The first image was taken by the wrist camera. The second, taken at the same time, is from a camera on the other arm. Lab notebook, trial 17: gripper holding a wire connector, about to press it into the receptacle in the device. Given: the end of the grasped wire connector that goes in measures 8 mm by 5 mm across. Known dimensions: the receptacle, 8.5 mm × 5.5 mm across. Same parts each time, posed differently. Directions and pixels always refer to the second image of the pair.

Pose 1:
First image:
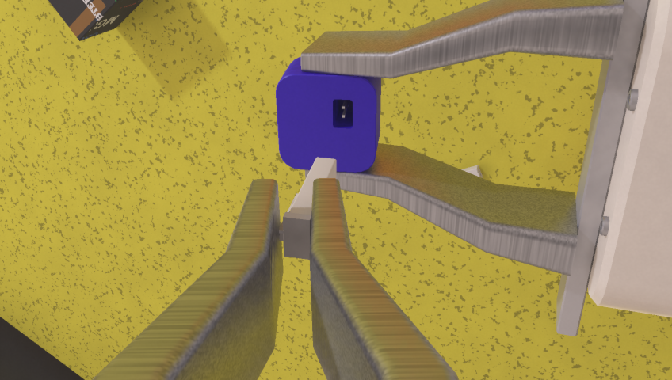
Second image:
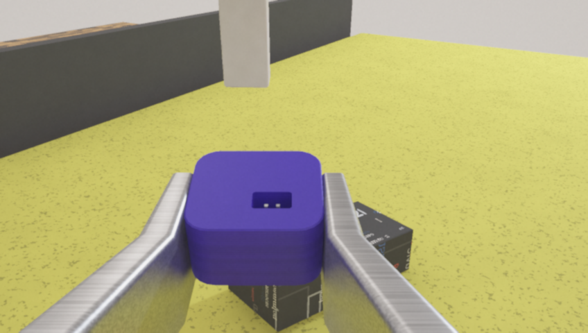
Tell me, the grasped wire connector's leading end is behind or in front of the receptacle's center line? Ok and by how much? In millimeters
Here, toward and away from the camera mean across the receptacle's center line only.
0.8 mm behind
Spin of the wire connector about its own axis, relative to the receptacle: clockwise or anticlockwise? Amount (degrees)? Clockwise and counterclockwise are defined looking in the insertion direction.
2 deg clockwise
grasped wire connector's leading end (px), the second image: (247, 82)
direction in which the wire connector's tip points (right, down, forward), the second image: [0.00, 0.84, 0.55]

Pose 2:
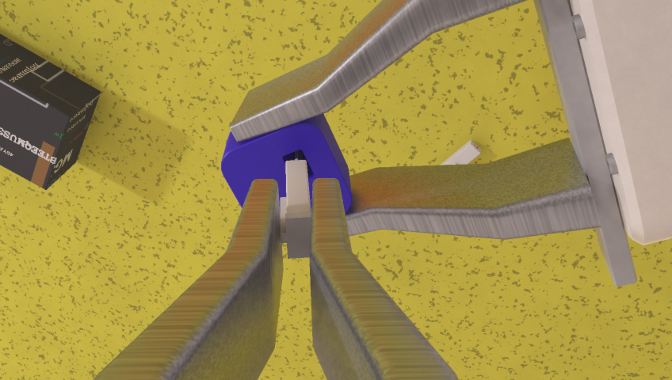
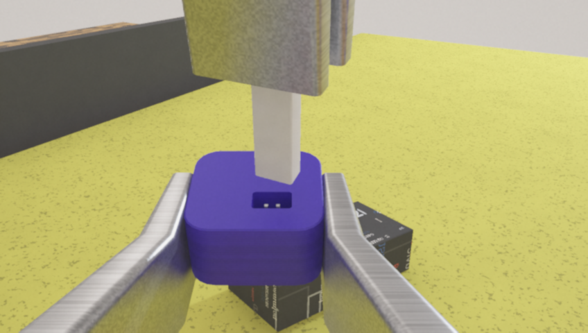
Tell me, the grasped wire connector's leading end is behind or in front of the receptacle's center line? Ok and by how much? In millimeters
0.4 mm in front
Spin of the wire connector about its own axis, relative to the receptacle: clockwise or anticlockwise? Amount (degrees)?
22 deg clockwise
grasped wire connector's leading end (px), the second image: (277, 173)
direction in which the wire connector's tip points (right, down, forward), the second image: [0.00, 0.78, 0.63]

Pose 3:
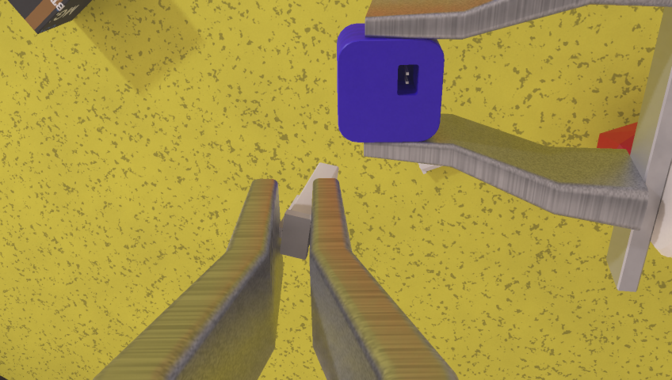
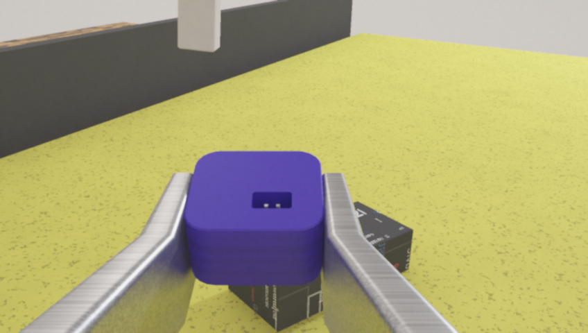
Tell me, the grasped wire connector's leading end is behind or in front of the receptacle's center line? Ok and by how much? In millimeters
23.2 mm behind
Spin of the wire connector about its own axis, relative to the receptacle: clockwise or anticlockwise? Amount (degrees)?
9 deg clockwise
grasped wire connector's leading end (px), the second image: (199, 48)
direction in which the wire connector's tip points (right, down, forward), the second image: [-0.08, 0.91, 0.41]

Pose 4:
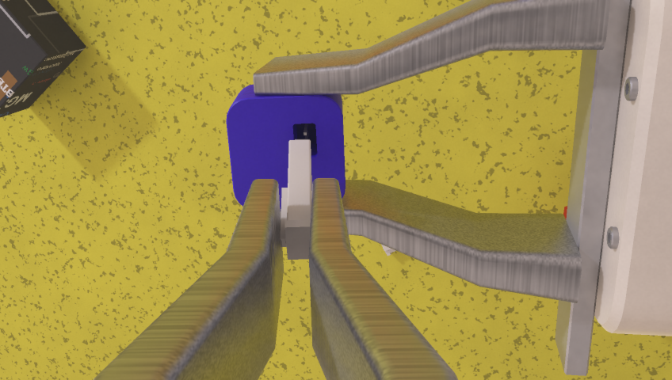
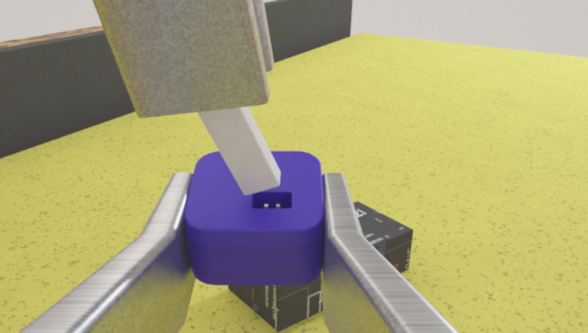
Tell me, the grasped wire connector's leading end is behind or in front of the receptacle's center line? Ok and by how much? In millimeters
1.2 mm behind
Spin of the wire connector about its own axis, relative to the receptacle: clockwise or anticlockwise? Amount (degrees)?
2 deg clockwise
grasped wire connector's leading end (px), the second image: (262, 184)
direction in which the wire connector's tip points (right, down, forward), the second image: [0.36, 0.74, 0.57]
